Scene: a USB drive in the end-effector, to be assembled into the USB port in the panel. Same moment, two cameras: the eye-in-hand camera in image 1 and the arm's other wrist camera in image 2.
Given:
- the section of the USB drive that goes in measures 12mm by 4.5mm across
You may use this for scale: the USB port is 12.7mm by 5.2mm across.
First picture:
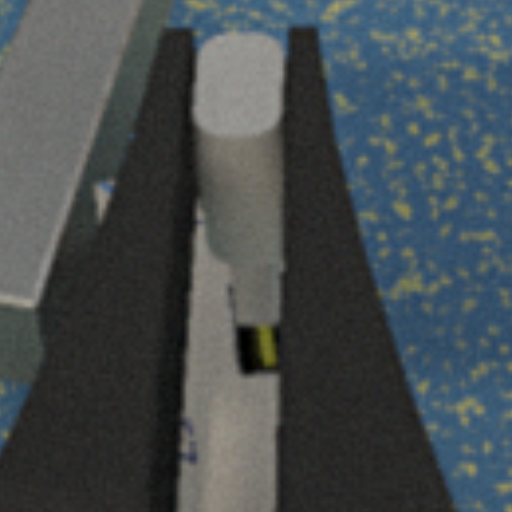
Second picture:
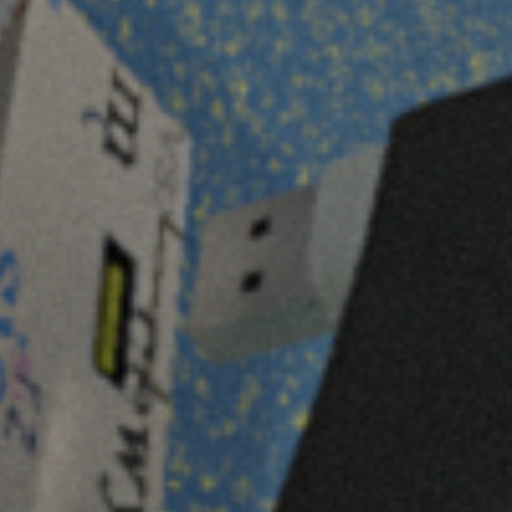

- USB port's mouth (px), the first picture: (256, 326)
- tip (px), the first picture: (258, 280)
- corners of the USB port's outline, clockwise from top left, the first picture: (228, 283), (272, 279), (287, 370), (240, 374)
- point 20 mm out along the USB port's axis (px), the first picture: (260, 216)
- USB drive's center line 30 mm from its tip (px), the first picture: (240, 91)
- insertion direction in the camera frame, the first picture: [-0.07, 0.70, 0.71]
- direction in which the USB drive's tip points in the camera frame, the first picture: [0.01, 0.69, 0.72]
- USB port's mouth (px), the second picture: (114, 311)
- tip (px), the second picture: (210, 289)
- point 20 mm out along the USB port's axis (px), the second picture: (337, 260)
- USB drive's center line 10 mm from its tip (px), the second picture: (319, 258)
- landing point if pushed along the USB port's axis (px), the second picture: (114, 312)
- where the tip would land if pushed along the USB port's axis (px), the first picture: (257, 326)
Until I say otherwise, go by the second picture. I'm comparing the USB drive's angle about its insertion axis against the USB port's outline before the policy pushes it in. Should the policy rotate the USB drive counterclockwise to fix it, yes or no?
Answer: Yes.
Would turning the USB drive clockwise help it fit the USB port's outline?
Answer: No.
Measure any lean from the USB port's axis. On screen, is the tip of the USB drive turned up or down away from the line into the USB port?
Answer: down
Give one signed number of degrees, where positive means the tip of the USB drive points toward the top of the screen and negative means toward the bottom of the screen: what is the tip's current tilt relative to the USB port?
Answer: -3
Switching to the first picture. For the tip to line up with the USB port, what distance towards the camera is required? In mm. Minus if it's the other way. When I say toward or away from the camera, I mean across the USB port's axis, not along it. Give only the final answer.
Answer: 0.0
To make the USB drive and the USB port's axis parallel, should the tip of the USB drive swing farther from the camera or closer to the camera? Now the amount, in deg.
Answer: closer, 1°
